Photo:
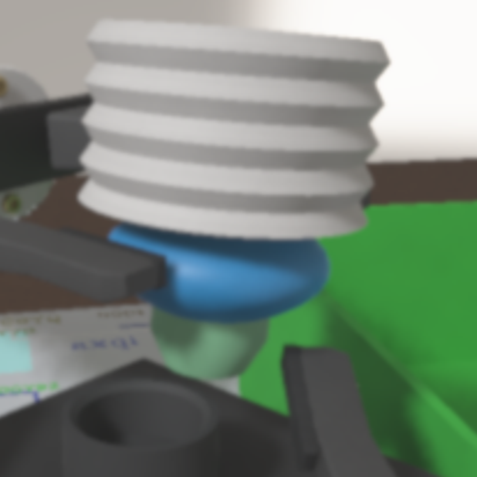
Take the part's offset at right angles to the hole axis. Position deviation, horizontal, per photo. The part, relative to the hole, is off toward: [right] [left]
Right
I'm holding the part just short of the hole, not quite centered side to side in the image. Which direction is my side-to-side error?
Rightward.
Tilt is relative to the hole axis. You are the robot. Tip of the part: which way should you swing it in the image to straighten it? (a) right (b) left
a
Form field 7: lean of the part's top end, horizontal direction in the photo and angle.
Right, 4°
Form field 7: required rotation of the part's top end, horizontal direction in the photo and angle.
Left, 4°
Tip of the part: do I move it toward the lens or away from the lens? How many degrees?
Away from the lens, 3°
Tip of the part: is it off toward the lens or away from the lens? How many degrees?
Toward the lens, 3°
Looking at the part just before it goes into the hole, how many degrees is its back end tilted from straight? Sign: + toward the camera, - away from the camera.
-3°
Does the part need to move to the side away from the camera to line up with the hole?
No
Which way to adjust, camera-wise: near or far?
Near.
